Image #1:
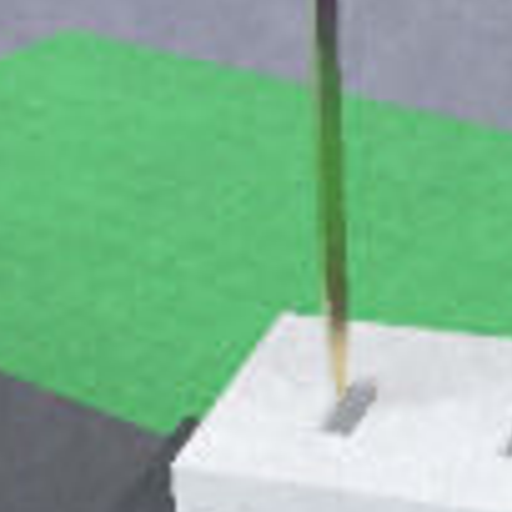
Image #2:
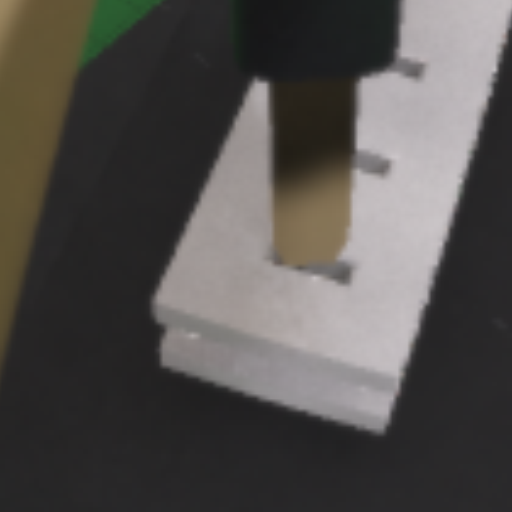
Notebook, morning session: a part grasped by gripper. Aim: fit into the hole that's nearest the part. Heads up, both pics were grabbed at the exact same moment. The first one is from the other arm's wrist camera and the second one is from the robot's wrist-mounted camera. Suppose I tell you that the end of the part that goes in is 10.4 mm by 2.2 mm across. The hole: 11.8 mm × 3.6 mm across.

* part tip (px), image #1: [336, 381]
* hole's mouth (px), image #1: [350, 404]
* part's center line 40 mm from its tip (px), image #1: [323, 35]
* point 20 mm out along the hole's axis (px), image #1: [342, 240]
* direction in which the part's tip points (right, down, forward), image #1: [0.06, 0.93, 0.37]
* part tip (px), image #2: [309, 261]
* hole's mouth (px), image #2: [312, 261]
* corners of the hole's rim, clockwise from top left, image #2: [277, 239], [354, 262], [347, 282], [269, 259]
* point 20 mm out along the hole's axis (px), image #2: [317, 196]
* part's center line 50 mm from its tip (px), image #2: [314, 67]
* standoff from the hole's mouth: 2.7 mm
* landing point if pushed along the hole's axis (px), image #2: [309, 268]
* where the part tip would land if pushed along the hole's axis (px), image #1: [338, 402]
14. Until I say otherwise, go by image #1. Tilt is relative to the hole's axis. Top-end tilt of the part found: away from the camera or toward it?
The top end is tilted 2° away from the camera.
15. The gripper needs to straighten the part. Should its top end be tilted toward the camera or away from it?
toward
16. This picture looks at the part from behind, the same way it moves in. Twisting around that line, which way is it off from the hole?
Counterclockwise.
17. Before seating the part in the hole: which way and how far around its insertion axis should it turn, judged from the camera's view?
clockwise 23°
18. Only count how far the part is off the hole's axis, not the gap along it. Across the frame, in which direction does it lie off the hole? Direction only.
left
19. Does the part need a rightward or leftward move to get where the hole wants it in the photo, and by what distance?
Rightward, 1.3 mm
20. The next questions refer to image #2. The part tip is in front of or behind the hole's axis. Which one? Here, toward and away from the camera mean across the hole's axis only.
in front
